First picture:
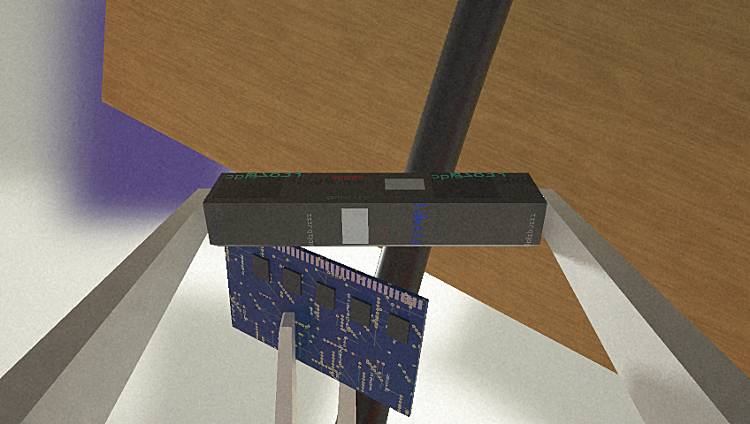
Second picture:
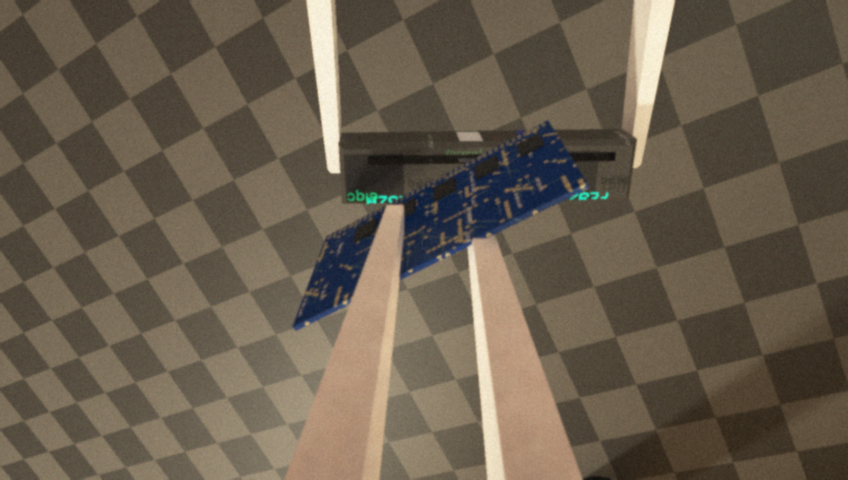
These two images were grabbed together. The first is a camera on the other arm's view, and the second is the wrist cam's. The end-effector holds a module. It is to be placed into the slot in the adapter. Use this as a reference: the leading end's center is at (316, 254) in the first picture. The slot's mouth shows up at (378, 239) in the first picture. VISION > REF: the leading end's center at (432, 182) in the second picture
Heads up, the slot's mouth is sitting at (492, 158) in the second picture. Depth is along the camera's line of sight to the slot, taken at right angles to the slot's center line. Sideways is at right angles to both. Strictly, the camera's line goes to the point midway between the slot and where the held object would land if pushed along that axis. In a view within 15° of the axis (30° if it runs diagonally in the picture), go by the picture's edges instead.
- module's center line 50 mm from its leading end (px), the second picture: (431, 255)
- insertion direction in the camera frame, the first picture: [0.00, -0.88, -0.48]

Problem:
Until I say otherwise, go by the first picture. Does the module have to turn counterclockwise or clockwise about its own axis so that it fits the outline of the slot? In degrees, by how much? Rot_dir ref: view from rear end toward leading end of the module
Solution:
clockwise, 29.5 degrees

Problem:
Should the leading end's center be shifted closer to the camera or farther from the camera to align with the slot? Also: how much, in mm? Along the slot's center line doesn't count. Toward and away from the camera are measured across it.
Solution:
closer, 6.5 mm
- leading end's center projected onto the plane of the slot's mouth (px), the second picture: (431, 174)

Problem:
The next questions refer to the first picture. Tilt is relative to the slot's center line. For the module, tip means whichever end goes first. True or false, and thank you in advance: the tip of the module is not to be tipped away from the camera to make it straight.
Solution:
False

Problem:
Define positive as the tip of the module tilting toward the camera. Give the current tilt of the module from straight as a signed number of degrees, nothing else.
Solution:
2.9
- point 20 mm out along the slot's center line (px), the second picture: (502, 176)
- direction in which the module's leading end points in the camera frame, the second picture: [0.02, -0.45, 0.89]
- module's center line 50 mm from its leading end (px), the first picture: (314, 360)
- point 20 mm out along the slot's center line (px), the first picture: (378, 290)

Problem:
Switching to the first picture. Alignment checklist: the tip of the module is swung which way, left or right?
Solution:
right

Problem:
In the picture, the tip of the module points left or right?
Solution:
right
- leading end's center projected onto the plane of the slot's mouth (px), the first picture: (314, 231)

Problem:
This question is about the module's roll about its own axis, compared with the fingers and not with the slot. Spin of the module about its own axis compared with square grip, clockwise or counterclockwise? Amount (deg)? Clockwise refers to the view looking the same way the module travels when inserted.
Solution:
counterclockwise, 29.5 degrees

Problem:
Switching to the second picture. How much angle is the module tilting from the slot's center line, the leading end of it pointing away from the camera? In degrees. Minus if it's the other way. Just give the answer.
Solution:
-1.2
